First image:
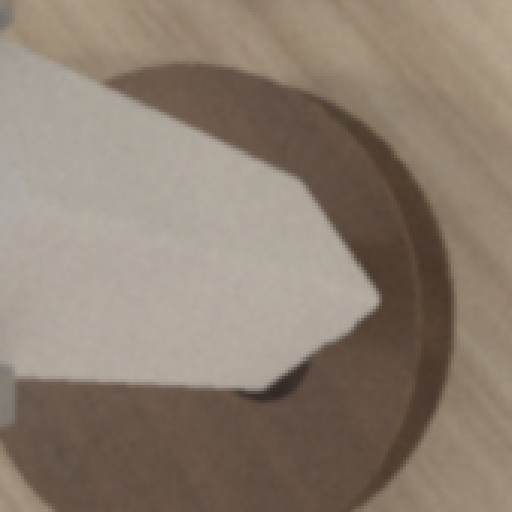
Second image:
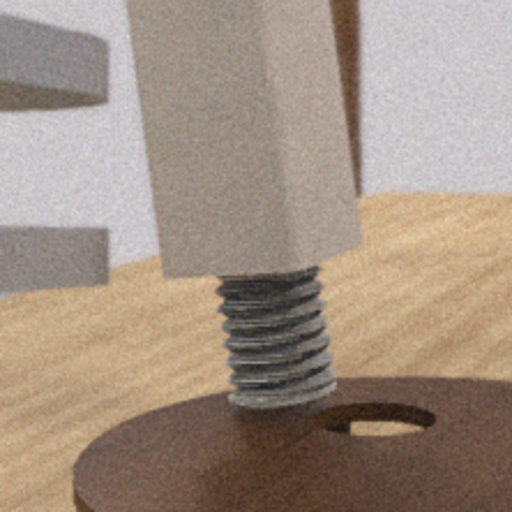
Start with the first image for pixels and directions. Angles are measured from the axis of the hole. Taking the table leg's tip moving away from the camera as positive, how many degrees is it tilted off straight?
4°

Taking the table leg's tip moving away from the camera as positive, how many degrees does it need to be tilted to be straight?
-4°

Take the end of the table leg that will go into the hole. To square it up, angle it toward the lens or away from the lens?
Toward the lens

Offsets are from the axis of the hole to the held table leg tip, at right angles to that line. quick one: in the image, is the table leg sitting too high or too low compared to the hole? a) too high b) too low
a

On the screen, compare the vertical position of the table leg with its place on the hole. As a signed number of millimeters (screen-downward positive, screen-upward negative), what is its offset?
-7.3 mm

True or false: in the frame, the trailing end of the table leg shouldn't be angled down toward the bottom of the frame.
False

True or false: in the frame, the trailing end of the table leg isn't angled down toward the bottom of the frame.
True

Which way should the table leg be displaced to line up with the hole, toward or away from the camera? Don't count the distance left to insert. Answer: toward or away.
away

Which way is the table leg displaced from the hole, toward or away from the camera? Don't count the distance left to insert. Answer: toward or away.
toward

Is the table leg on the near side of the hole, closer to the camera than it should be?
Yes
